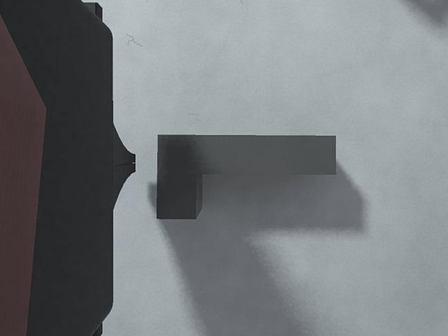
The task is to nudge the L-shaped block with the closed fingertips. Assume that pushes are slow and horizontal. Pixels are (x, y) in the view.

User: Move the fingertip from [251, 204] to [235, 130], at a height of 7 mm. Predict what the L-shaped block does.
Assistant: It slides, and turns counterclockwise by about 30° (seen from above).
